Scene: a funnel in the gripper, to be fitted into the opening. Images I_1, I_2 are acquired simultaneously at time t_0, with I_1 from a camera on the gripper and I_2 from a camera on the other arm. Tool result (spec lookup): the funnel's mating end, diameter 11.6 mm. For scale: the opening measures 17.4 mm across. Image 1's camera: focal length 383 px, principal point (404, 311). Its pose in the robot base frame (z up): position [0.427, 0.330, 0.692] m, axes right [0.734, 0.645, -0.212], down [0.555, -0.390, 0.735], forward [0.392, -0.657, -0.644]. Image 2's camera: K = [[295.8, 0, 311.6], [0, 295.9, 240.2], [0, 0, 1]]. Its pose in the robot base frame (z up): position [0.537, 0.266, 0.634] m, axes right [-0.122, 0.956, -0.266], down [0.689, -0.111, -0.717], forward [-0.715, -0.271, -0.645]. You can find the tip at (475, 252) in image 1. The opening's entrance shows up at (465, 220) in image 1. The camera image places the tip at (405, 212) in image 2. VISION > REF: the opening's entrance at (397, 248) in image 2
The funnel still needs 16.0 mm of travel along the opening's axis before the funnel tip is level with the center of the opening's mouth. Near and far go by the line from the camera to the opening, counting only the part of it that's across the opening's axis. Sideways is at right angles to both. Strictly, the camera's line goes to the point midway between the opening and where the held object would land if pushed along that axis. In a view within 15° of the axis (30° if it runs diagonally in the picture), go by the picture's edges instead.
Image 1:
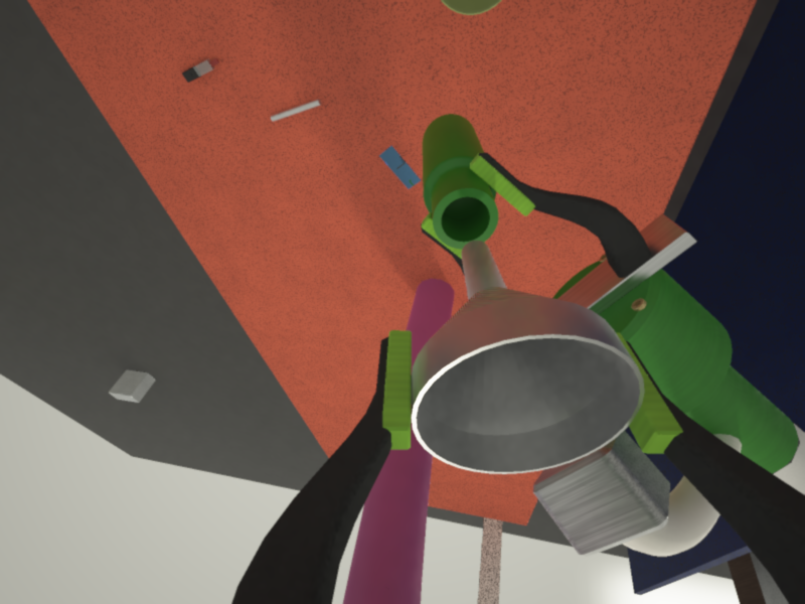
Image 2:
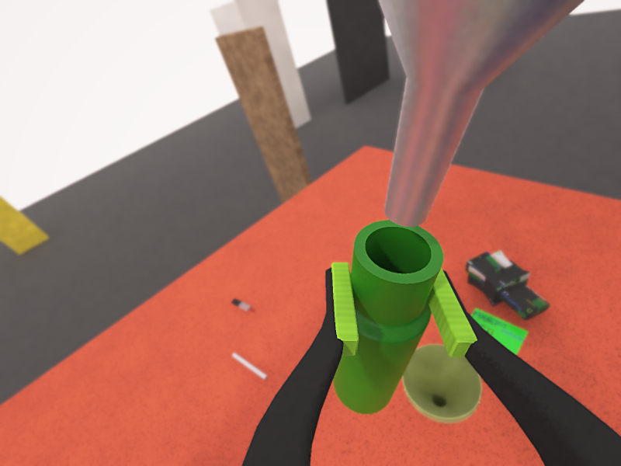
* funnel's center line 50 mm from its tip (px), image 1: (508, 364)
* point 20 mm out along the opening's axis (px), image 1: (471, 248)
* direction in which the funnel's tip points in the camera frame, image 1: [-0.01, -0.63, 0.77]
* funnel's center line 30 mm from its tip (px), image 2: (451, 58)
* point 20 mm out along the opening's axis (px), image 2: (413, 186)
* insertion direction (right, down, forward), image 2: [0.02, 0.71, 0.71]
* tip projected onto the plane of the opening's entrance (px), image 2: (393, 259)
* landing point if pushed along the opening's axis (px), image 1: (470, 230)

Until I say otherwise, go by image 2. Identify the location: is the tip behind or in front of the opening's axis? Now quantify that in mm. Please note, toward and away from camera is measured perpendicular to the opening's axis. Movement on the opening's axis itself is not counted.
in front, 4.5 mm

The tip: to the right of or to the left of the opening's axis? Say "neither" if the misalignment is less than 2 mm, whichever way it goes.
neither

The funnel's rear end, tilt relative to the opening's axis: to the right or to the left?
right

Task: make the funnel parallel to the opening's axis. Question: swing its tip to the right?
yes

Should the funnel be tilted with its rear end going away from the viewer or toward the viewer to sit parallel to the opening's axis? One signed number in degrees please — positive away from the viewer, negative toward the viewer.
2

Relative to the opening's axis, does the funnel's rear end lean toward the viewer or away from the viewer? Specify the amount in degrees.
toward, 2°
